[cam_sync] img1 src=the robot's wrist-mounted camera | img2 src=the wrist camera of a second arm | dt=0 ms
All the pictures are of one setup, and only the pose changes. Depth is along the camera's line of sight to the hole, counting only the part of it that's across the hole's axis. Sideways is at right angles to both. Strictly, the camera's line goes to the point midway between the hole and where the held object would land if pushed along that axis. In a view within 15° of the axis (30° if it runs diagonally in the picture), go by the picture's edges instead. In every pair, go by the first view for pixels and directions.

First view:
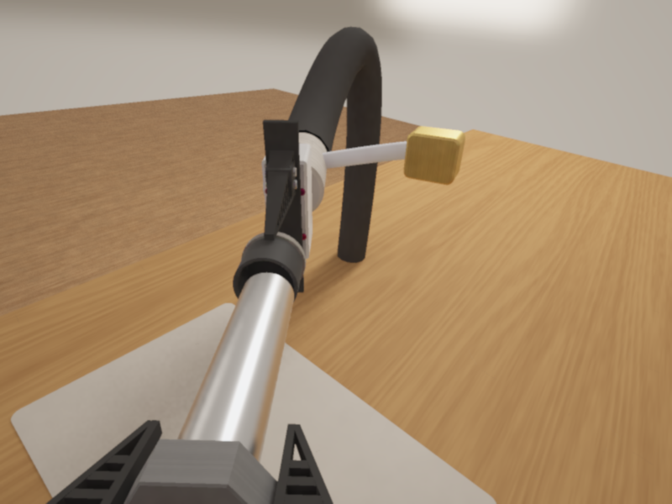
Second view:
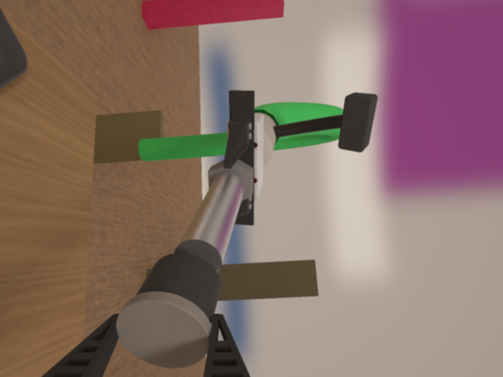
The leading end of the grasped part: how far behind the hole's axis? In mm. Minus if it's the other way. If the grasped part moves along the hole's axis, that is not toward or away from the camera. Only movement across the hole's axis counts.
-3.6

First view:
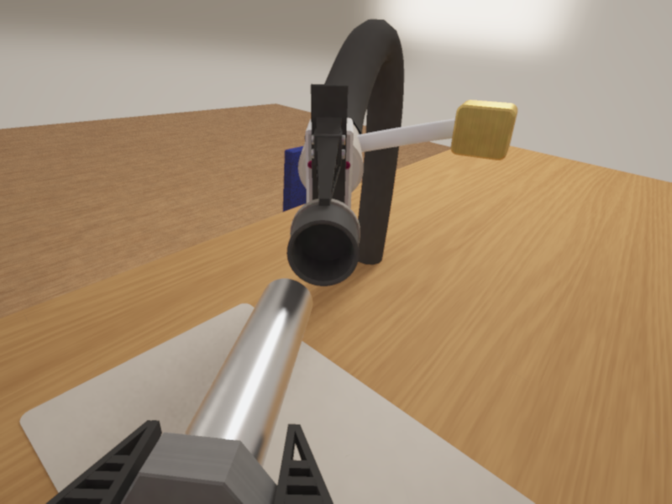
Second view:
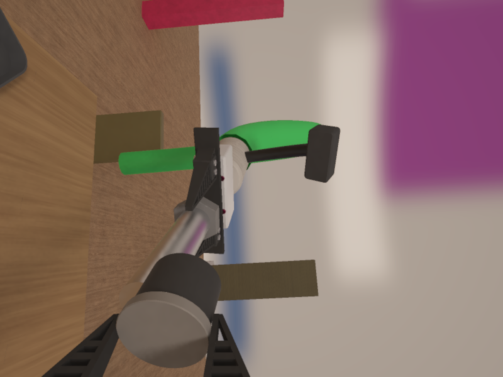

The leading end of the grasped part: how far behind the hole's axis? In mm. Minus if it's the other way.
26.4

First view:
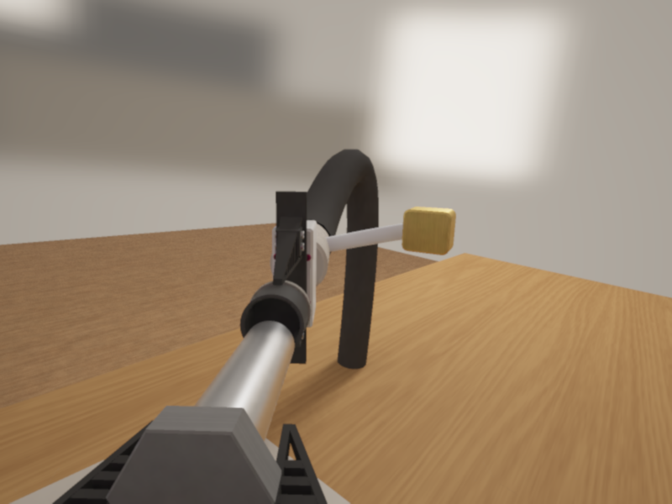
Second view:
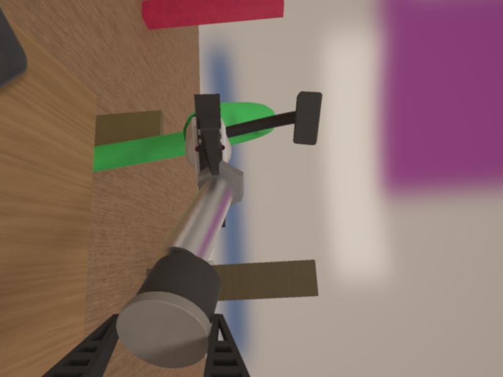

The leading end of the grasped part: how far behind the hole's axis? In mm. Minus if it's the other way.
5.7

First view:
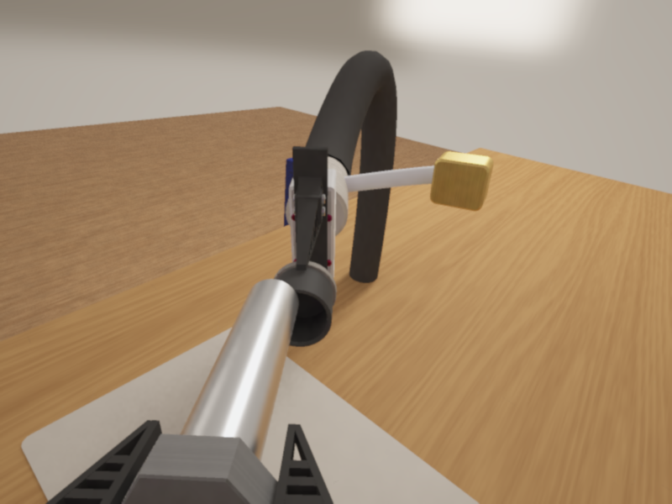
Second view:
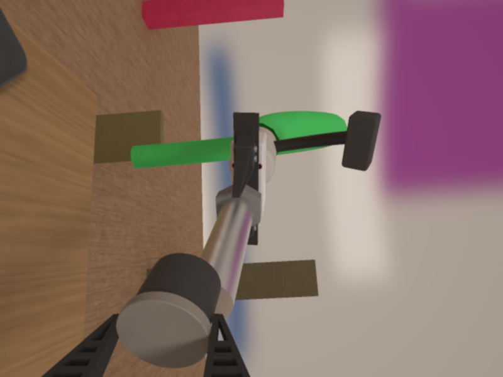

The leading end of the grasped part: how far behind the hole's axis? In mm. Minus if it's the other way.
-6.3

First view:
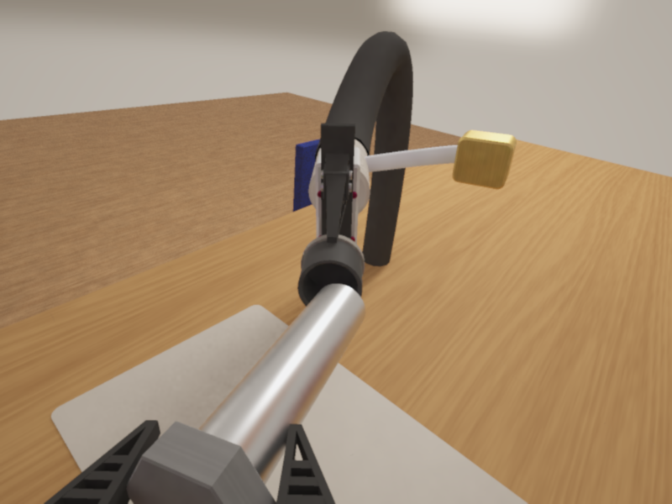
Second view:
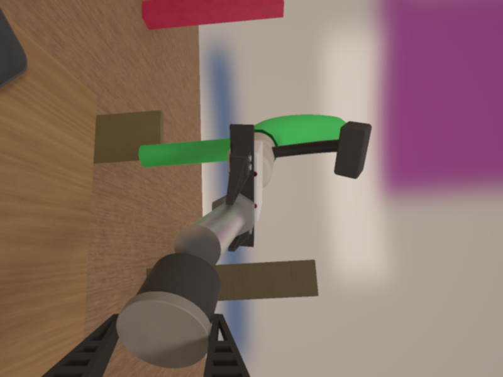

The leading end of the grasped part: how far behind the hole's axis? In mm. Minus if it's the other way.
-1.3
